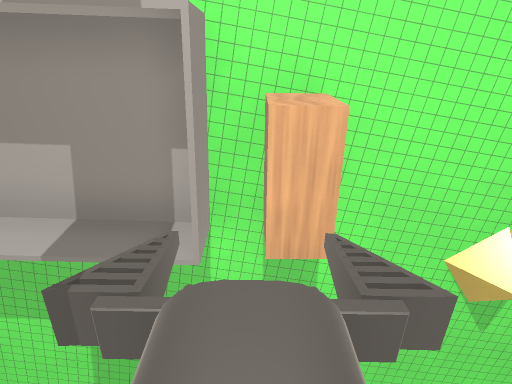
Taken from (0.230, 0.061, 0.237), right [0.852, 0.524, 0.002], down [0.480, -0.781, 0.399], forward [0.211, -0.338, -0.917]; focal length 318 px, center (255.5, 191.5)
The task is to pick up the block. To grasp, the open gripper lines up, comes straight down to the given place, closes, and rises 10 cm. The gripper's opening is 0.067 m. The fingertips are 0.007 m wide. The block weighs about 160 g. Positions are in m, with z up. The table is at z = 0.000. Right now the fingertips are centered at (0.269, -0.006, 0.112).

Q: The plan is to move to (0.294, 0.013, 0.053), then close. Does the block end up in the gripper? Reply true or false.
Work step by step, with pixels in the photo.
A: Open fingertips: (248, 182) and (355, 184)
Their height above the table: 0.053 m
Way in: clear.
The fingers overlap it by 0.007 m from their tips.
Width at the pads: 0.043 m
Once gripped, the pads press on it head-on.
Weight: about 160 g
Center of mass: (297, 173), 0.003 m horizontally from the middle of where it's gripped
The pads can hold that.
Answer: true
